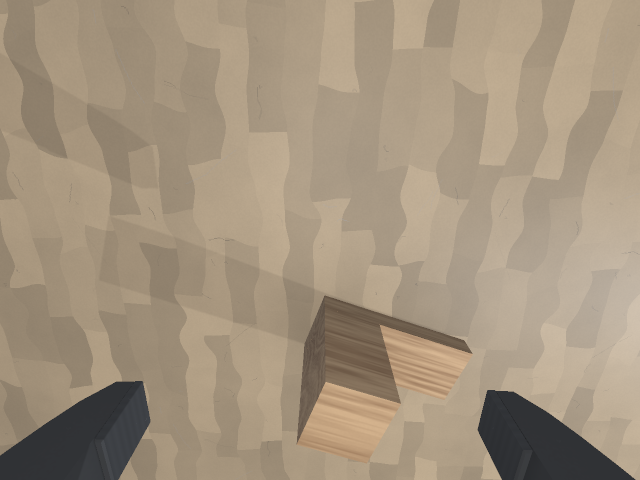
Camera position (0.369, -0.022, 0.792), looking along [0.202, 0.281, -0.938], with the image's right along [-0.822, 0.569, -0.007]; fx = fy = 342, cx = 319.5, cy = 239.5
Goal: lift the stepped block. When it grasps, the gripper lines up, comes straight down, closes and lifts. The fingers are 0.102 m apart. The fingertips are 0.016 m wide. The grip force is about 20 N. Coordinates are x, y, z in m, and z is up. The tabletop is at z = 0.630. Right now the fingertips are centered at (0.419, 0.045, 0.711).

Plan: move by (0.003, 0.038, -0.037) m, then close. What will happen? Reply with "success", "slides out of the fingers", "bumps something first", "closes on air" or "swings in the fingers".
success

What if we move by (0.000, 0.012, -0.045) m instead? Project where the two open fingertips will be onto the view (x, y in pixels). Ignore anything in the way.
(217, 338) and (449, 344)
